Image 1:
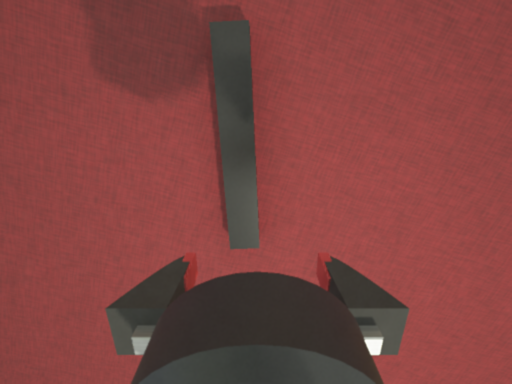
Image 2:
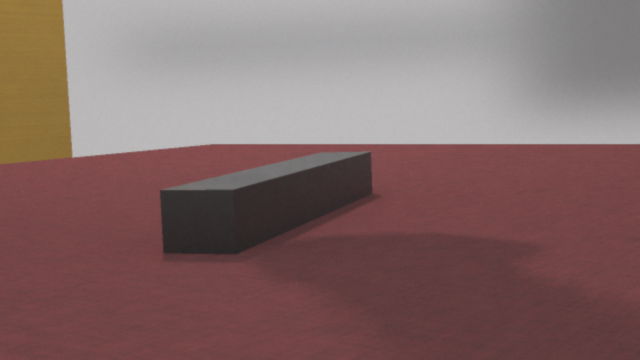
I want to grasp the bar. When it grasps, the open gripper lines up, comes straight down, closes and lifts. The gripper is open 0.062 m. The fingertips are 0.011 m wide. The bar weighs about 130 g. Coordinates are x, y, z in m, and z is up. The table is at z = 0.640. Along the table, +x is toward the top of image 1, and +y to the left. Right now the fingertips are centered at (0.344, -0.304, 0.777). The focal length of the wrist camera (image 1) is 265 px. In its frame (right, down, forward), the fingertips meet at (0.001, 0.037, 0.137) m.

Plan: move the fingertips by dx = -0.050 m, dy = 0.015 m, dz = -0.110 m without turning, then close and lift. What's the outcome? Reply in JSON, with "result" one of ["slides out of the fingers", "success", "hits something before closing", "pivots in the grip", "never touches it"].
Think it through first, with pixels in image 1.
Open fingertips: (209, 238) and (273, 238)
Their height above the table: 0.027 m
Way in: clear.
Between the pads: nothing. They close 0.003 m short of it.
Answer: {"result": "never touches it"}
